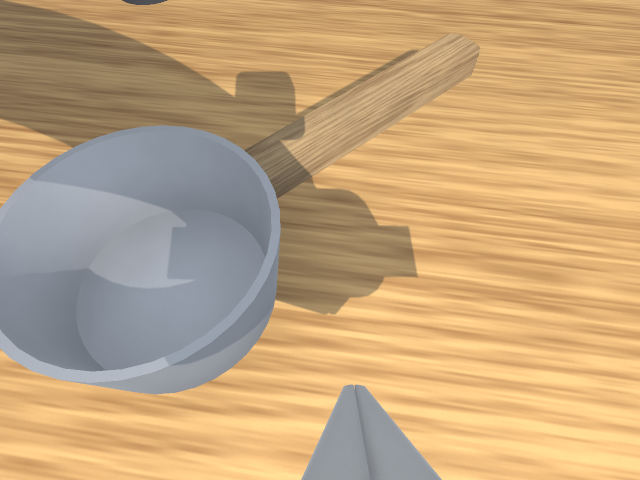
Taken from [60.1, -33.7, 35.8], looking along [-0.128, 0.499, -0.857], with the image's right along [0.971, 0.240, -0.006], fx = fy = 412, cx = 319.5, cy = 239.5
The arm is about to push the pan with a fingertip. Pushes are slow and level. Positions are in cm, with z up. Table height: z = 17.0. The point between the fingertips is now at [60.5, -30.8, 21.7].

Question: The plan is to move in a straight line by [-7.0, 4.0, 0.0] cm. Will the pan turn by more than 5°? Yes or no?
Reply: No

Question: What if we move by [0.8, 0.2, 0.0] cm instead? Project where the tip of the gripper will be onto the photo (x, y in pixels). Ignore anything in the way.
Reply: [378, 391]
